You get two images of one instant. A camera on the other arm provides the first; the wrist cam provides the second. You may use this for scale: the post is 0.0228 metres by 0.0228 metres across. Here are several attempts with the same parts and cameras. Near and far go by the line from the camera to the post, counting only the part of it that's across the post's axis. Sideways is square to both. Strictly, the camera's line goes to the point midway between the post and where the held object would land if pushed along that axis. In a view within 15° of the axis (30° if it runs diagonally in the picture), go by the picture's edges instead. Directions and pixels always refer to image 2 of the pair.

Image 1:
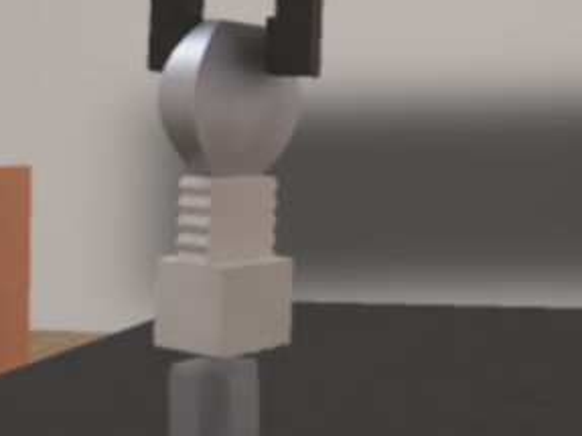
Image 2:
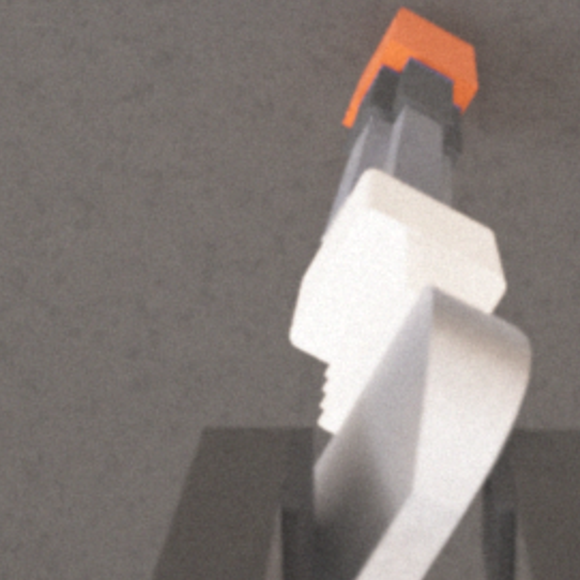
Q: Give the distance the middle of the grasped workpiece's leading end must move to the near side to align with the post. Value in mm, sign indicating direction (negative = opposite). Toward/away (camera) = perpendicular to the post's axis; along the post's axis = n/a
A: 0.0

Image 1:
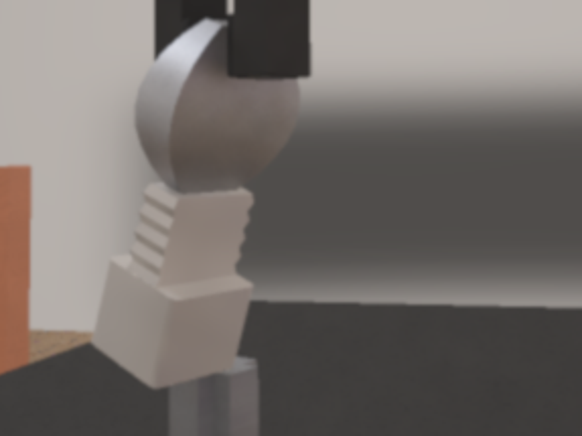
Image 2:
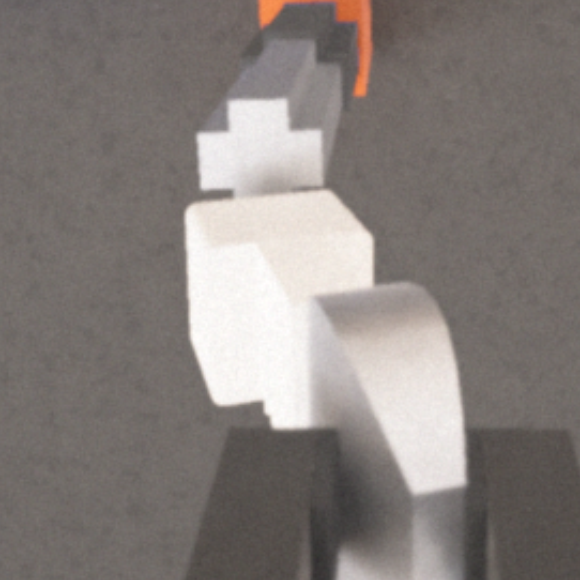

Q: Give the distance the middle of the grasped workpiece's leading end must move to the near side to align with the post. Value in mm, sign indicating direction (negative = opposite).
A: +17.0

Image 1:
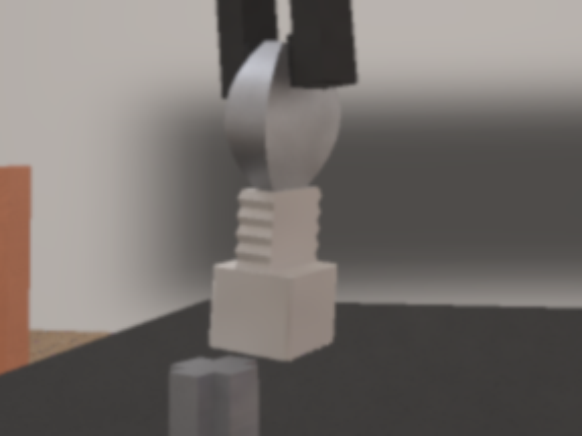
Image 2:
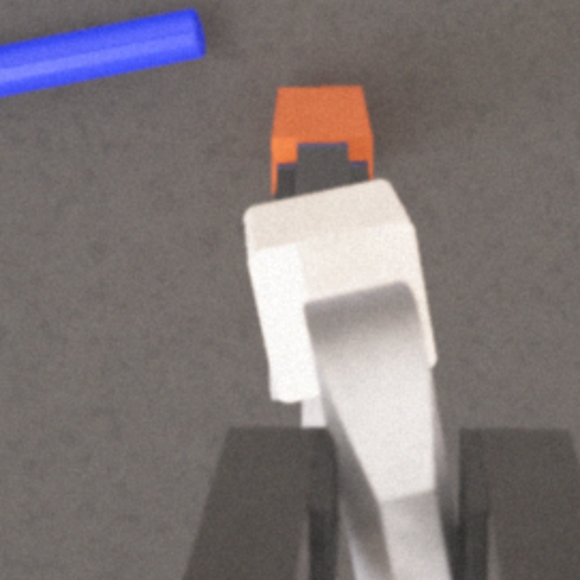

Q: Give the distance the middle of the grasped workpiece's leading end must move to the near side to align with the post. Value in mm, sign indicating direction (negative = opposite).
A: -23.5

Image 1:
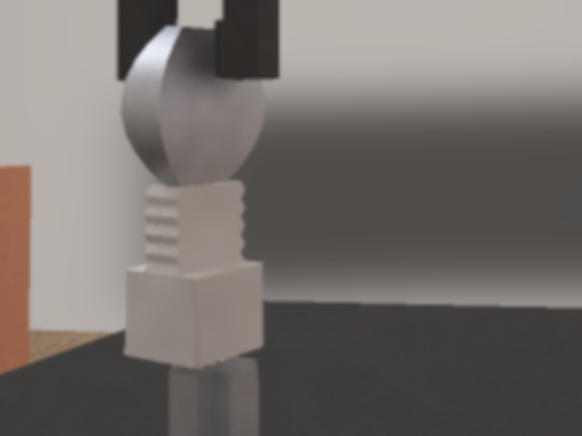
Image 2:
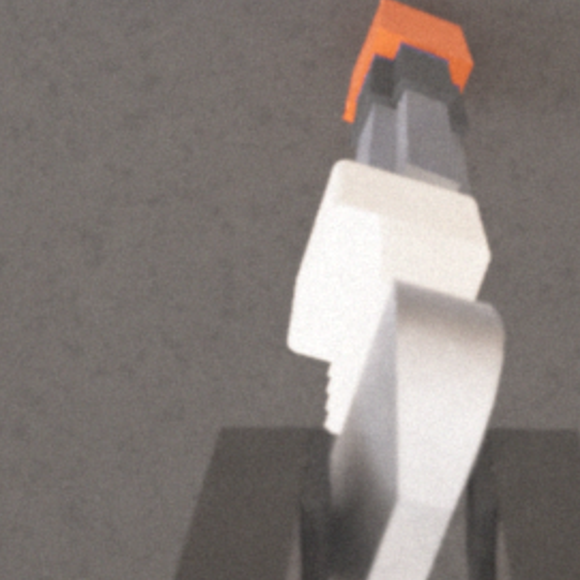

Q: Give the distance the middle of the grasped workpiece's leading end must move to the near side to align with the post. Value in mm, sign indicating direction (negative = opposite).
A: +1.8

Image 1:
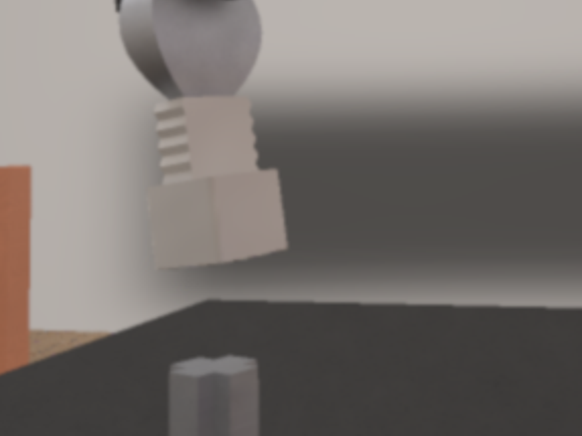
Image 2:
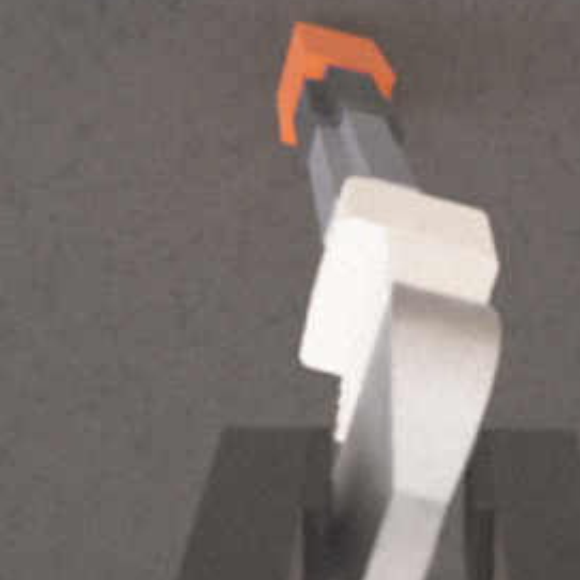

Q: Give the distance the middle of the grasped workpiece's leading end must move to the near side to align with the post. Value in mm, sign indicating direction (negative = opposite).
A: -4.4
